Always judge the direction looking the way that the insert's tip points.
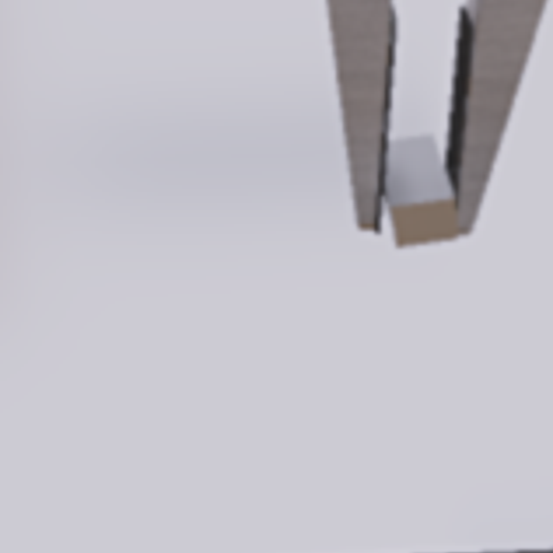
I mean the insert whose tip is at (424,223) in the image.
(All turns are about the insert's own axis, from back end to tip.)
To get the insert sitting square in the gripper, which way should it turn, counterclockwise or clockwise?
Counterclockwise
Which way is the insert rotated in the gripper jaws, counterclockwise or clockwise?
Clockwise
